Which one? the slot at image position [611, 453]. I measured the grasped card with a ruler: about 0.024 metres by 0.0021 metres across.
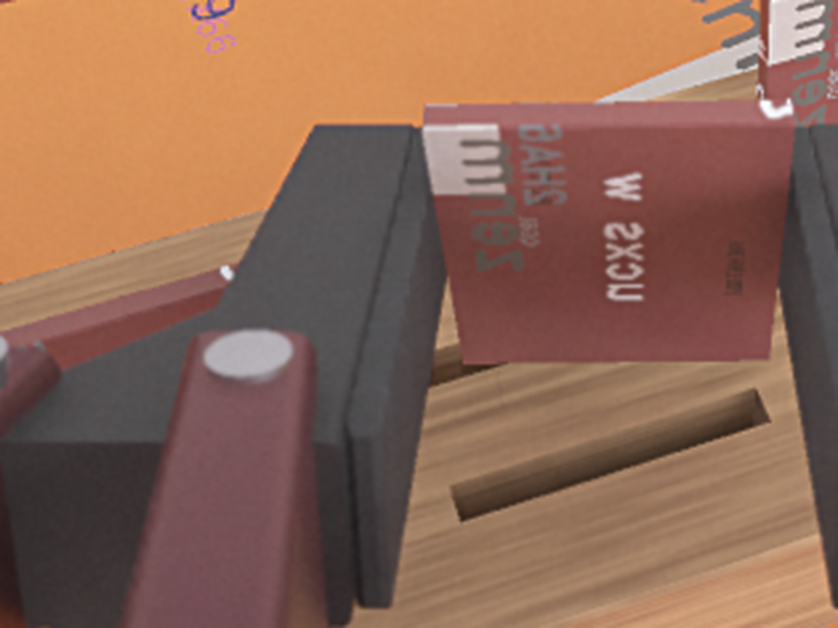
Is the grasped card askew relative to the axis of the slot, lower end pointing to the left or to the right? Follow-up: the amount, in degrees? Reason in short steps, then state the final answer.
Lower end at (616, 351)
30 mm back along its center line: (608, 131)
If it were straight, that would be at (598, 104)
The difference has a component of 8.1 px to the right
At about 15.18 px/mm, that's 8.1 / 15.18 = 0.5 mm
Its back end leans asin(0.5 / 30) = 1° that way, so its lower end points to the left
Answer: left, 1 degree
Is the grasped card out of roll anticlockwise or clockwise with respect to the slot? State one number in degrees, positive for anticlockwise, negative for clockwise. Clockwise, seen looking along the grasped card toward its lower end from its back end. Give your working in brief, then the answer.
Across its lower end, its midline runs from (463, 353) to (768, 350)
Matched to the slot, that would run from (469, 397) to (758, 307)
So it's rolled about 19° clockwise
Answer: -19
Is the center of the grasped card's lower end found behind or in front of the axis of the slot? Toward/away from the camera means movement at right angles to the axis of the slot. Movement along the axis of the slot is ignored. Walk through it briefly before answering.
Lower end at (616, 351), slot at (611, 453)
Gap along the axis ≈ 2.9 mm
Pushed straight in, it lands at (617, 372)
Its miss has a component of 80.7 px away from the viewer
Scale that way ≈ 11.06 px/mm
Offset = 80.7 / 11.06 = 7.3 mm
Answer: behind
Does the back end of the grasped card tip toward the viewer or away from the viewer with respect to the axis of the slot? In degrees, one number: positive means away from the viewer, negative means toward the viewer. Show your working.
If it were straight, the grasped card would be seen about 33° from end-on
It's seen about 29° from end-on
Its back end leans 33 - 29 = 4° toward the viewer, so its lower end points away from the viewer
Answer: -4
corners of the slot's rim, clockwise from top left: (448, 485), (755, 387), (771, 422), (460, 522)
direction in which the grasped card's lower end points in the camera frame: [0.02, 0.59, 0.80]
